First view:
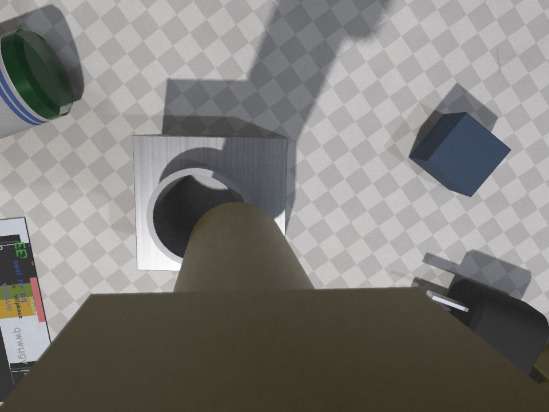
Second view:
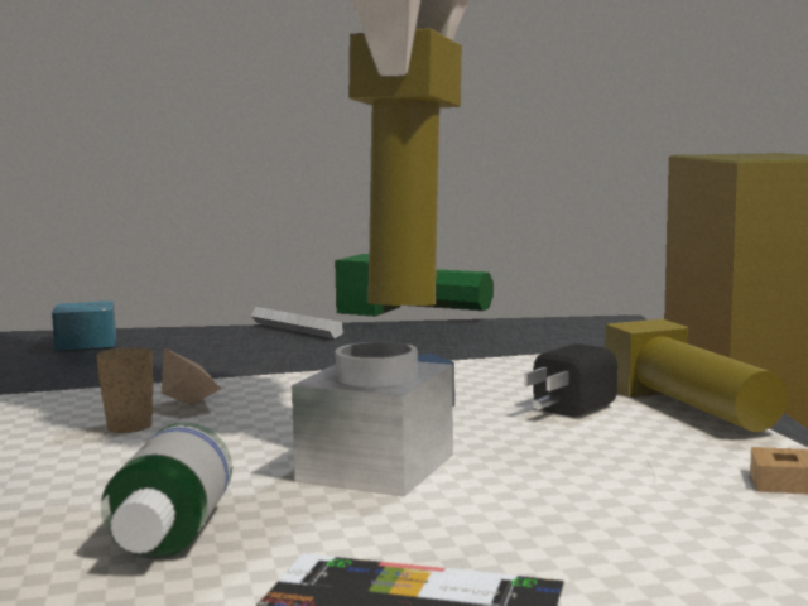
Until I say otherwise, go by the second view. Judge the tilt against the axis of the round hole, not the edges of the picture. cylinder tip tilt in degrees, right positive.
-2
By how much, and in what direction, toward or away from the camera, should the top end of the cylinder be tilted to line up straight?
6° toward the camera
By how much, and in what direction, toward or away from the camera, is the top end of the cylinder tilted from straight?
6° away from the camera
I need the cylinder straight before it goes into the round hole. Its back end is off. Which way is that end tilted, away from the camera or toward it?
Away from the camera.
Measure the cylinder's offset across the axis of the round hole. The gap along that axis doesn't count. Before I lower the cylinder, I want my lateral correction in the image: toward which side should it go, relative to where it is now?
The left.
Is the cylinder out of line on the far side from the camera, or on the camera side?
On the far side from the camera, 10.9 mm.
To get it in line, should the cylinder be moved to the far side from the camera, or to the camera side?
To the camera side, 10.9 mm.
